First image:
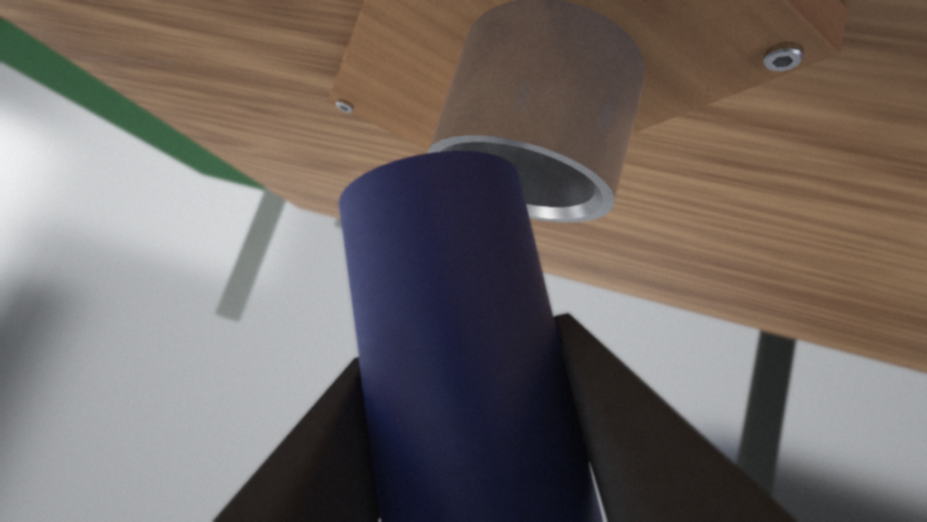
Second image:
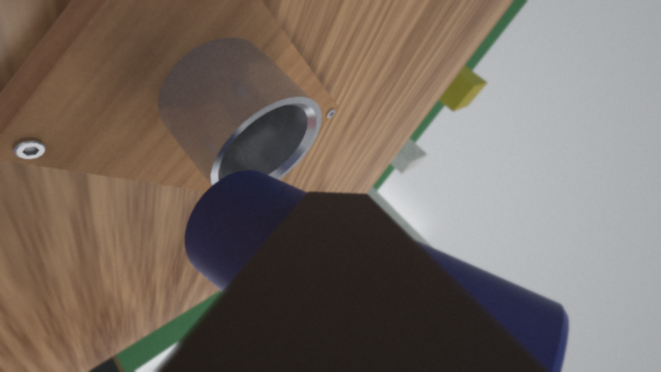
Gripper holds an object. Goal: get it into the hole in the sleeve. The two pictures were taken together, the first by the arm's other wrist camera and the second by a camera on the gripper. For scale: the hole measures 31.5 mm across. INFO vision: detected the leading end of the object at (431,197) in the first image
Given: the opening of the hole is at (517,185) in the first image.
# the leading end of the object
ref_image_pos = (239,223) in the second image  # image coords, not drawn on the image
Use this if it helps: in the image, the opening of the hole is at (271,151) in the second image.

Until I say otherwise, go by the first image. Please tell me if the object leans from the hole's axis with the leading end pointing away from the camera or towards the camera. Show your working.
If it were straight, the object would be seen about 74° from end-on
It's seen about 67° from end-on
Its rear end leans 74 - 67 = 7° towards the camera, so its leading end points away from the camera
Answer: Away
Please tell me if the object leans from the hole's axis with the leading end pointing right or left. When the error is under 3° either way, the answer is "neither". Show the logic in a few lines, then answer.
Leading end at (431,197)
50 mm back along its center line: (490,510)
If it were straight, that would be at (333,495)
The difference has a component of 152.7 px right
At about 6.65 px/mm, that's 152.7 / 6.65 = 23.0 mm
Its rear end leans asin(23.0 / 50) = 27° that way, so its leading end points left
Answer: Left
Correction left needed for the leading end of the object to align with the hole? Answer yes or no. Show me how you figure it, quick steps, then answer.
Leading end at (431,197), hole at (517,185)
Gap along the axis ≈ 11.9 mm
Pushed straight in, it lands at (451,136)
Its miss has a component of 77.2 px left
Scale that way ≈ 5.15 px/mm
Offset = 77.2 / 5.15 = 15.0 mm
Answer: No
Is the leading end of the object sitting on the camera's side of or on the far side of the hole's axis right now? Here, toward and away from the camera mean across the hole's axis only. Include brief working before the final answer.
The first image: leading end at (431,197), hole at (517,185)
The second image: leading end at (239,223), hole at (271,151)
Let g be the gap along the axis, d the offset away from the first image's camera, and s the offset to the right in the first image
s ≈ -15.0 mm
In the first image it looks 5.8 mm out along the axis: 0.93 g + 0.36 d + 0.03 s = 5.8
In the second image it looks -19.9 mm across the axis (right is positive): 0.55 d + 0.83 s = -19.9
Solving: g = 12.0 mm, d = -13.5 mm
Answer: Camera's side
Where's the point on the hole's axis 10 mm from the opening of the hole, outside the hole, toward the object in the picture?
(504,230)
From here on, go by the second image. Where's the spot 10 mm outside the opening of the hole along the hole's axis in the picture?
(292,174)
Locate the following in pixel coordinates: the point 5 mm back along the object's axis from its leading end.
(250,230)
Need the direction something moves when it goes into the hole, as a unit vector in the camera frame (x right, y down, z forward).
[-0.66, -0.70, 0.28]
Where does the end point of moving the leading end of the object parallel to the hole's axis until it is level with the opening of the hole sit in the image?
(215,193)
